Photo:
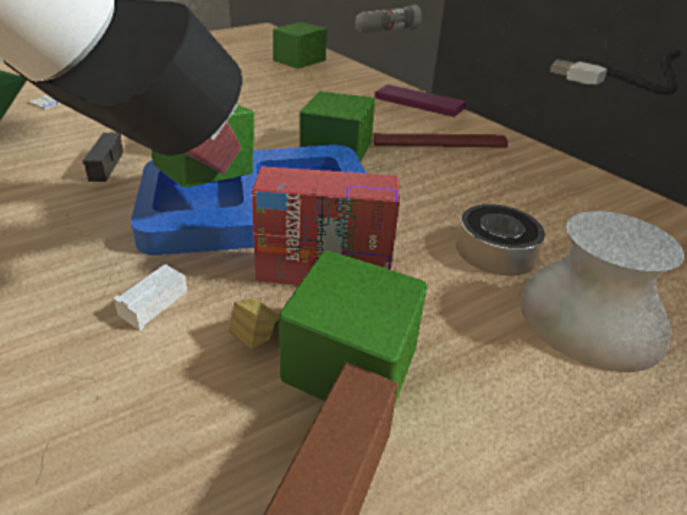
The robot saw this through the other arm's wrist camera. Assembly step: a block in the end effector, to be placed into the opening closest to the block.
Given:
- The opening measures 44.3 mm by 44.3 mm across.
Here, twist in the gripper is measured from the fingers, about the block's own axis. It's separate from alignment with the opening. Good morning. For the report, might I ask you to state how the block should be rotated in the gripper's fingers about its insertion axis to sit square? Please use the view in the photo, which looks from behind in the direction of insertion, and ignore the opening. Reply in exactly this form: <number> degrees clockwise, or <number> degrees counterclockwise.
7 degrees counterclockwise
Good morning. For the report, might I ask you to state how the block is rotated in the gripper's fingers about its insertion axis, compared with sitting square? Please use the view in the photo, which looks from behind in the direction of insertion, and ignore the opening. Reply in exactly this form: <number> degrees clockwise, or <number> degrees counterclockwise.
7 degrees clockwise
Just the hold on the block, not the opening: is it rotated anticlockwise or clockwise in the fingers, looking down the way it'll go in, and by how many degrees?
Clockwise, 7°
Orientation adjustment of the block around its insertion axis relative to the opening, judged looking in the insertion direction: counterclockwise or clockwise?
clockwise
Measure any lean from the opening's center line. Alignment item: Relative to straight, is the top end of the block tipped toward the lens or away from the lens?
The top end is tipped 8° away from the lens.
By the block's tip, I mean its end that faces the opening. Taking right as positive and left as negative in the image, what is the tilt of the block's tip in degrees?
-4°
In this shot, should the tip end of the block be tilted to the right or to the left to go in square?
It should be tilted to the right.
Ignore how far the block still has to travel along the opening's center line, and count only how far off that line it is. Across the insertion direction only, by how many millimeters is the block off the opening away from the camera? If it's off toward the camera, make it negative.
-9.4 mm
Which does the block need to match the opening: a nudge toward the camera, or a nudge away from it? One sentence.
It needs a nudge away from the camera.
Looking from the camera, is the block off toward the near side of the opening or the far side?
Near side
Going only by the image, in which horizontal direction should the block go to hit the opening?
Leftward
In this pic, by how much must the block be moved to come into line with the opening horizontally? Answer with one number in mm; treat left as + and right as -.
+2.3 mm
